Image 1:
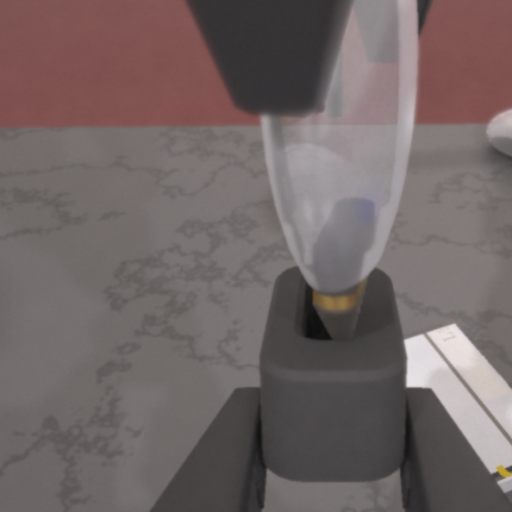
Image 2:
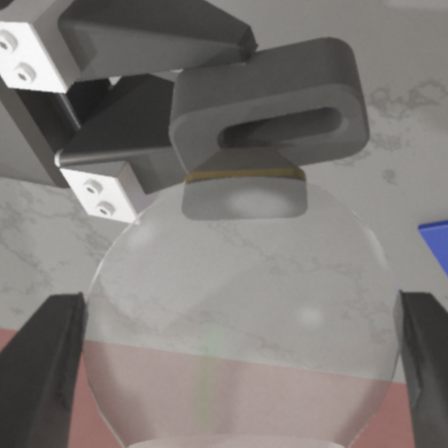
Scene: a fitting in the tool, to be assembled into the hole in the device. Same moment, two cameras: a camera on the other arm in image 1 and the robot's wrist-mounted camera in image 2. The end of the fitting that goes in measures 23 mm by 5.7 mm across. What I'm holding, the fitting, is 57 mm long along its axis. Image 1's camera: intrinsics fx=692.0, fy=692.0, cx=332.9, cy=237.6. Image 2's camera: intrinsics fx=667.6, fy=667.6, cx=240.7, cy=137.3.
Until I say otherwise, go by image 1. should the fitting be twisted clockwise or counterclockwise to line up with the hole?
counterclockwise

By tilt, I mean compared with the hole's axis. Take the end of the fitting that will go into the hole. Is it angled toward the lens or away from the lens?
Away from the lens

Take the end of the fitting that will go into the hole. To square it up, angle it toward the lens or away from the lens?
Toward the lens

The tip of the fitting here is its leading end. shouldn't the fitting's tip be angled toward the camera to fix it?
yes

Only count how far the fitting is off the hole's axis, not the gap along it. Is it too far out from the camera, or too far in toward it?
Too far in toward the camera, 7.9 mm.

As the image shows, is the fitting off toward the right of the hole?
Yes

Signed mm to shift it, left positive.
3.2 mm

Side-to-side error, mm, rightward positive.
3.2 mm

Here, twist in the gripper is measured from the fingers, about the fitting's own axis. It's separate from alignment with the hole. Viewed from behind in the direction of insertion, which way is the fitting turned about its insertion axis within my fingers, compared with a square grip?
Anticlockwise

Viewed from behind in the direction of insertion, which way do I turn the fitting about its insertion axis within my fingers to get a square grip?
Clockwise
